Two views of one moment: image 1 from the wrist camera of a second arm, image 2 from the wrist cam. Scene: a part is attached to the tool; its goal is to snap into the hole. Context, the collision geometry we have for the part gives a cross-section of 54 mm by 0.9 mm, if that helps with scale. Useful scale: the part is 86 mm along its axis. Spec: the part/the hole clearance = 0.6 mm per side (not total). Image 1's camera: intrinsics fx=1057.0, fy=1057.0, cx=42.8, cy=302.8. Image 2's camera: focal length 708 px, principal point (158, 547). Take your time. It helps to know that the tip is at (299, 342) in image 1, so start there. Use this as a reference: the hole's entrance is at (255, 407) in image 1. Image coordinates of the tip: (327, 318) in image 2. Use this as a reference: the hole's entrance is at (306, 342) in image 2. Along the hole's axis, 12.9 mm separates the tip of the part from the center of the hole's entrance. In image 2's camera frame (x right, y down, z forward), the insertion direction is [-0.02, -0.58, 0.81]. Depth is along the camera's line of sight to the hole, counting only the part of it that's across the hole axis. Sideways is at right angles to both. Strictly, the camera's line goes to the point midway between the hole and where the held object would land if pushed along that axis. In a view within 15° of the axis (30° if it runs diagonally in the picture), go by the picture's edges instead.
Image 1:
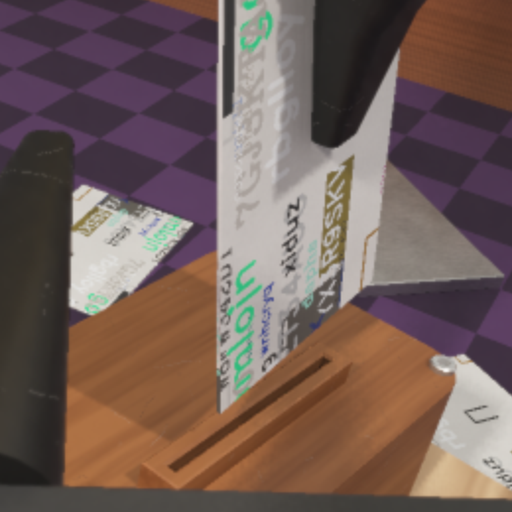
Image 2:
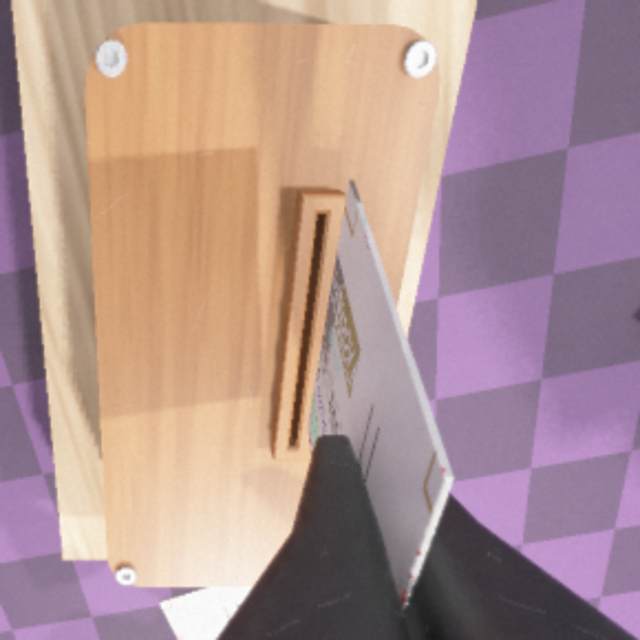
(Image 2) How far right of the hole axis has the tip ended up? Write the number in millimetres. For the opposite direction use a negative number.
6.4
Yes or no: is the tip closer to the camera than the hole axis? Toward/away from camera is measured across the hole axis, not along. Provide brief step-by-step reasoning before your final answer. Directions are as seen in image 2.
Image 2: tip at (327, 318), hole at (306, 342)
Image 1: tip at (299, 342), hole at (255, 407)
Let g be the gap along the axis, d the offset away from image 2's camera, and s the offset to the right in image 2
s ≈ 6.4 mm
In image 2 it looks -2.0 mm out along the axis: 0.39 g + 0.92 d - 0.04 s = -2.0
In image 1 it looks 15.3 mm out along the axis: 0.78 g - 0.62 d + 0.11 s = 15.3
Solving: g = 12.9 mm, d = -7.4 mm
Answer: Yes
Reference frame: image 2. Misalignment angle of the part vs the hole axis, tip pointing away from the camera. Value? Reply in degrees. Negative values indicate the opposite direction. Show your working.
Tip at (327, 318)
30 mm back along its center line: (342, 397)
If it were straight, that would be at (363, 372)
The difference has a component of 11.4 px farther from the camera
At about 5.0 px/mm, that's 11.4 / 5.0 = 2.3 mm
Its back end leans asin(2.3 / 30) = 4° that way, so its tip points closer to the camera
Answer: -4
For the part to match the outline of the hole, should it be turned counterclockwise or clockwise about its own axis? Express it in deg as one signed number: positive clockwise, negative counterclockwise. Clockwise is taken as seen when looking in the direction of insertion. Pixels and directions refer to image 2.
0
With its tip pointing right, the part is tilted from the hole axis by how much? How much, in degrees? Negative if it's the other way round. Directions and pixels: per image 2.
10
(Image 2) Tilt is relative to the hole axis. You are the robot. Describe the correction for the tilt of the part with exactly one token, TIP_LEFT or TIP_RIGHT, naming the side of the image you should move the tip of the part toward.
TIP_LEFT
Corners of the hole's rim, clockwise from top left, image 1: (168, 462), (322, 354), (330, 359), (176, 468)
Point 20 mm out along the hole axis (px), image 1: (276, 331)
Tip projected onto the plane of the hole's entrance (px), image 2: (315, 299)
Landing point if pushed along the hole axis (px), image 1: (285, 390)
